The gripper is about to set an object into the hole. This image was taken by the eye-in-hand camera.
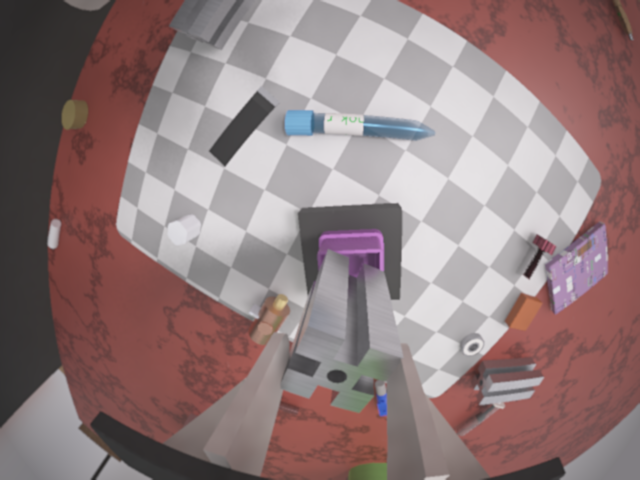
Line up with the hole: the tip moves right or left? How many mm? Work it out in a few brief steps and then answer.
Tip at [344, 285], hole at [351, 280]
Gap along the axis ≈ 5.6 mm
Pushed straight in, it lands at [344, 280]
Its miss has a component of 6.4 px left
Scale that way ≈ 1.89 px/mm
Offset = 6.4 / 1.89 = 3.4 mm
Answer: right, 3.4 mm
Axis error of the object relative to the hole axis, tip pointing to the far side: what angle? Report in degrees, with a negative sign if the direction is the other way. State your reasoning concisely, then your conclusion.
Tip at [344, 285]
50 mm back along its center line: [339, 350]
If it were straight, that would be at [337, 352]
The difference has a component of 3.0 px to the near side
At about 2.04 px/mm, that's 3.0 / 2.04 = 1.5 mm
Its tail end leans asin(1.5 / 50) = 2° that way, so its tip points to the far side
Answer: 2
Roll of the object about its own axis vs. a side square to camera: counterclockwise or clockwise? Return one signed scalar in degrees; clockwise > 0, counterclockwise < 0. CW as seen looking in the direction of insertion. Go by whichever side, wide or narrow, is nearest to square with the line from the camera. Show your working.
Across its tip, its midline runs from [317, 274] to [371, 295]
Square to the camera, that would run from [315, 283] to [373, 287]
So it's rolled about 19° clockwise
Answer: 19
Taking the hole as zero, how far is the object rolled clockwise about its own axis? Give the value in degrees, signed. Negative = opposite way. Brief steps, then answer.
Across its tip, its midline runs from [317, 274] to [371, 295]
Matched to the hole, that would run from [315, 286] to [373, 284]
So it's rolled about 26° clockwise
Answer: 26
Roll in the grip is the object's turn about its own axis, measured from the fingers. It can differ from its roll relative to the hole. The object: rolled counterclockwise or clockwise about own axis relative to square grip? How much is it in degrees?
clockwise, 19 degrees
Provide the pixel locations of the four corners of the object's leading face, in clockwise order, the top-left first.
[327, 249], [383, 271], [358, 317], [307, 298]
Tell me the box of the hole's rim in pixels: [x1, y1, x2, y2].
[320, 252, 380, 304]
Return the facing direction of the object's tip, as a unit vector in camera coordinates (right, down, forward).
[0.11, -0.30, 0.95]
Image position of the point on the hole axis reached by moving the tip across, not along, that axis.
[351, 285]
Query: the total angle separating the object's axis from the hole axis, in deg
2 degrees
